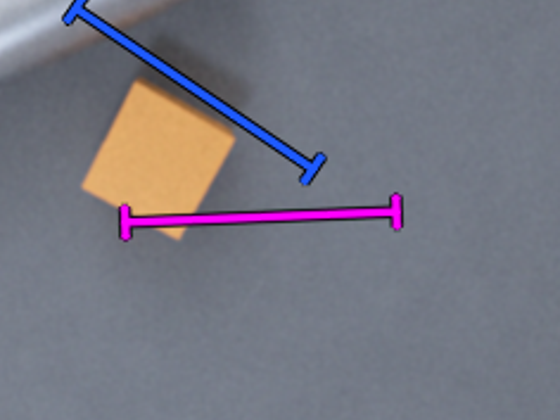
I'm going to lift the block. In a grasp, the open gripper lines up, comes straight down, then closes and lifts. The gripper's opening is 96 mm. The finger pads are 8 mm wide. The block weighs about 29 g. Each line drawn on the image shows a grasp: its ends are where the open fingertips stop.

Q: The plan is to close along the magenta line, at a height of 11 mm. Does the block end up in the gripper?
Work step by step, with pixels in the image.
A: Open fingertips: (125, 222) and (396, 211)
Way in: clear.
The fingers overlap it by 12 mm from their tips.
They only catch its edge, so the first finger pushes it aside.
Answer: No.
